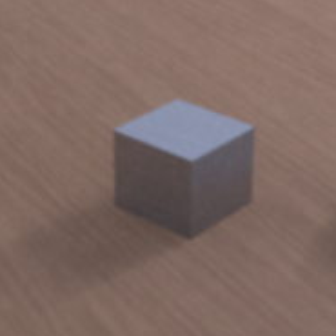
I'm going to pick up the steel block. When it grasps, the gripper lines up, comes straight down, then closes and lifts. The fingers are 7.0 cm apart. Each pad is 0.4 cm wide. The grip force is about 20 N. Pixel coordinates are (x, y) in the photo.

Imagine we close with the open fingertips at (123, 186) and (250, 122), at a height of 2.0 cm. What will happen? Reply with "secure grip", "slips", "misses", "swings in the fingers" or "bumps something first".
secure grip
